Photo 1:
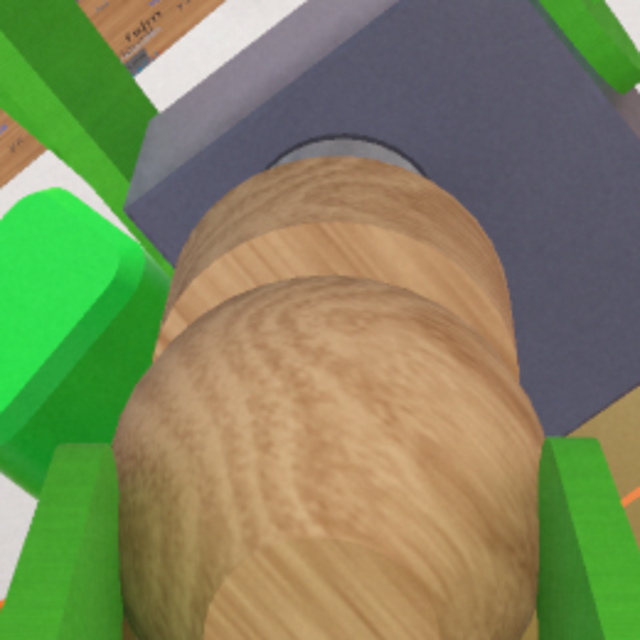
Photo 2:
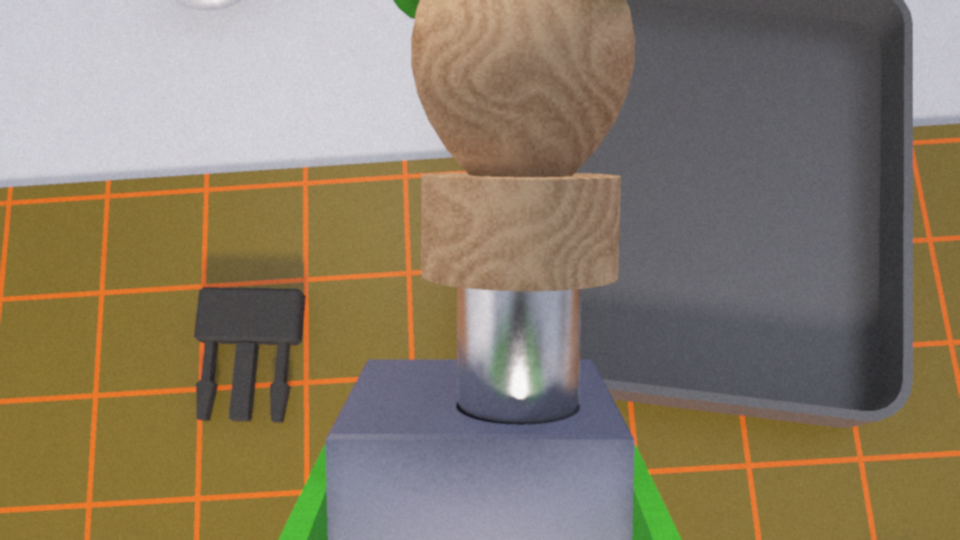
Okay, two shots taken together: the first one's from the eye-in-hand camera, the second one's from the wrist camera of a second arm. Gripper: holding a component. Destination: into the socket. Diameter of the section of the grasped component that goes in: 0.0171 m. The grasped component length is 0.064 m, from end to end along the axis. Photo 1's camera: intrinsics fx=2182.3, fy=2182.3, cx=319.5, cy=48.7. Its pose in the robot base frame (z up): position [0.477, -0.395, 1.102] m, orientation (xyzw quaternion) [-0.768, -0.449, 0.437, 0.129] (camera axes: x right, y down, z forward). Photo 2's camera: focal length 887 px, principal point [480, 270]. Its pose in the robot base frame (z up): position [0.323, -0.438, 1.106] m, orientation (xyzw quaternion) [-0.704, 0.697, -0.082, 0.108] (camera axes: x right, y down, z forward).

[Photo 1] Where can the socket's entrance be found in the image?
[343, 228]
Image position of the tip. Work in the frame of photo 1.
[343, 229]
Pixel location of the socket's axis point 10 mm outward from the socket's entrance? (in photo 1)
[342, 274]
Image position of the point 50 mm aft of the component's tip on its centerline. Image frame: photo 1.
[328, 521]
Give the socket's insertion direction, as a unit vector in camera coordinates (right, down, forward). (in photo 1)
[0.02, -0.30, 0.95]
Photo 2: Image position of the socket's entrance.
[517, 405]
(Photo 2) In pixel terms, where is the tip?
[517, 404]
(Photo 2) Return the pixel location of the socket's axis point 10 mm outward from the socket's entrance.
[518, 335]
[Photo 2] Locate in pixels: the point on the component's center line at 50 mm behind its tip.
[522, 37]
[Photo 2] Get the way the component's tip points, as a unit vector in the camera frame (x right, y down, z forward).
[-0.01, 0.99, 0.14]
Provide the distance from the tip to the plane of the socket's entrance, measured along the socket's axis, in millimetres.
0.2 mm
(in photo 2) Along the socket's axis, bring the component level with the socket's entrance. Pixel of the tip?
[517, 405]
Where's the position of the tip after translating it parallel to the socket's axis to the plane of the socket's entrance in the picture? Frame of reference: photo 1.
[343, 228]
